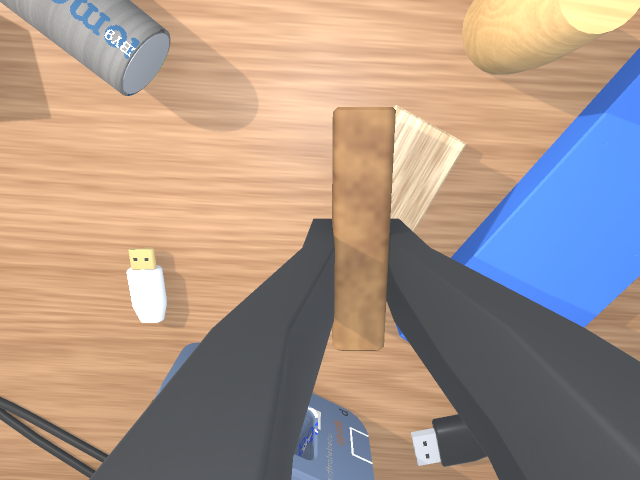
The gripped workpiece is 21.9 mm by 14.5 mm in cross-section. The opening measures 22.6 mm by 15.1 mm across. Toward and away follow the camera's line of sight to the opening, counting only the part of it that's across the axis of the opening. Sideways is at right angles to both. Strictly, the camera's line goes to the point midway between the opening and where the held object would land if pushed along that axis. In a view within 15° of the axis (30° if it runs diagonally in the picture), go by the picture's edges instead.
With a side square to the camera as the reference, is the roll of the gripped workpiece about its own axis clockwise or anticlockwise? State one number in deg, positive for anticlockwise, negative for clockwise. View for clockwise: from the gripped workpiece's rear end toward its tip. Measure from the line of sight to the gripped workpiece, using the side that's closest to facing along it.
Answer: 5
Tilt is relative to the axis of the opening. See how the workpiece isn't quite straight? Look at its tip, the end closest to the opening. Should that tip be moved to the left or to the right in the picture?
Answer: Left
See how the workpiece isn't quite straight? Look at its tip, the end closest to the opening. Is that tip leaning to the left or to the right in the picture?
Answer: Right
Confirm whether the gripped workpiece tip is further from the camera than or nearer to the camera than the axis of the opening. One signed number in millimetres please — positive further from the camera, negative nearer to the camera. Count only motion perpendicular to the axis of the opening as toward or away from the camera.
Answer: -0.9
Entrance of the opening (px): (295, 424)
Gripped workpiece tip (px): (355, 332)
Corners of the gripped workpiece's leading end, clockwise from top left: (333, 317), (373, 317), (382, 350), (335, 350)
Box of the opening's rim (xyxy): [271, 393, 316, 461]
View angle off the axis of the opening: 53°
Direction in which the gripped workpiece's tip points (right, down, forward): [0.00, 0.96, 0.29]
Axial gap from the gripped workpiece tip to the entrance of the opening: 39.5 mm
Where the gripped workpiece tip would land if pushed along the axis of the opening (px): (293, 425)
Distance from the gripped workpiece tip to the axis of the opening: 1.0 mm
